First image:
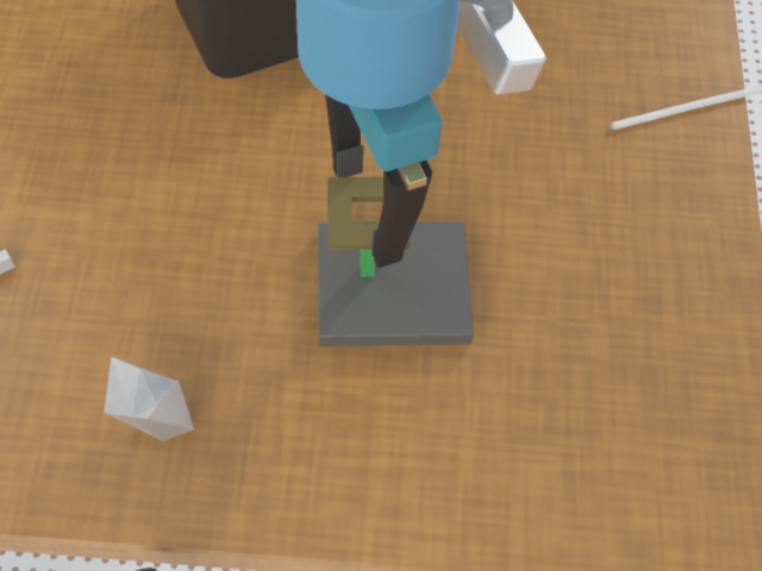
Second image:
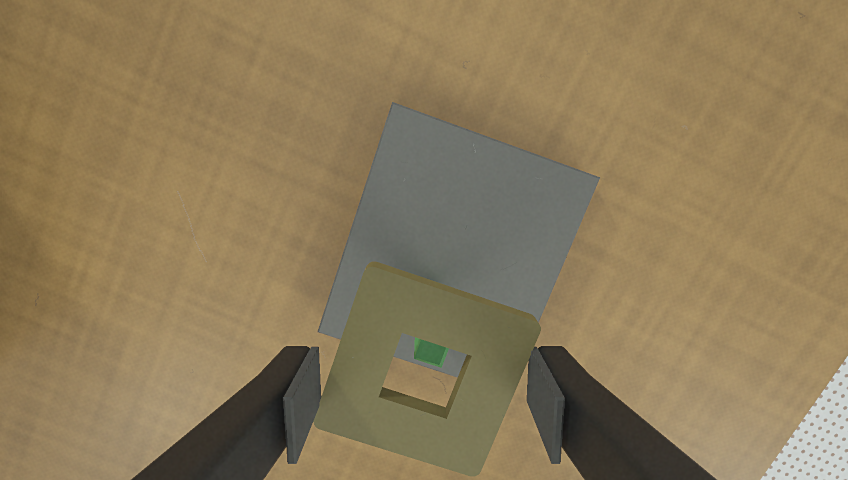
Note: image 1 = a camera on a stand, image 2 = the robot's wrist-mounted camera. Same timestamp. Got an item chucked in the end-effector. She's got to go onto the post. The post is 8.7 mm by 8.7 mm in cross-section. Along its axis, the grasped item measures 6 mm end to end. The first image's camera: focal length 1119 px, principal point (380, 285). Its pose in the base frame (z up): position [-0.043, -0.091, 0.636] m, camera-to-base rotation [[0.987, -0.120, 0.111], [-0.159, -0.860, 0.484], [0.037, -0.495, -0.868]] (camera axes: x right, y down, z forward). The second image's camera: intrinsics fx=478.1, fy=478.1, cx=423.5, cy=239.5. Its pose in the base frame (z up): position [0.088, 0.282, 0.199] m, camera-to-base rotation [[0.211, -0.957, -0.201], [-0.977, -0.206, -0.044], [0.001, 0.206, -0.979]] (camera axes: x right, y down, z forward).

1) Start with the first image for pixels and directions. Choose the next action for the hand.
It's lined up and straight, so guide it straight on.
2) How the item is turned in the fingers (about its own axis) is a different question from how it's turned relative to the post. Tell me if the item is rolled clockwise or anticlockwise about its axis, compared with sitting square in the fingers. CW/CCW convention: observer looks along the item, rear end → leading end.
Clockwise
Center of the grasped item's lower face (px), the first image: (367, 215)
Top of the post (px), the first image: (369, 226)
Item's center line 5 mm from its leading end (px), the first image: (368, 210)
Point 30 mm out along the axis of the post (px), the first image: (370, 198)
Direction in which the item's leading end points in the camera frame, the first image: [-0.04, 0.50, 0.87]
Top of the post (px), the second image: (432, 352)
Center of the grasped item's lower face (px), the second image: (424, 366)
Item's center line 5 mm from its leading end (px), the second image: (424, 375)
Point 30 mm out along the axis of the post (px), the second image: (435, 408)
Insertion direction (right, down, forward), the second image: [0.00, -0.21, 0.98]
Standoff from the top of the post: 8 mm
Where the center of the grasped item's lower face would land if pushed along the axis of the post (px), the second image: (424, 353)
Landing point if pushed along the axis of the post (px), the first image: (367, 223)
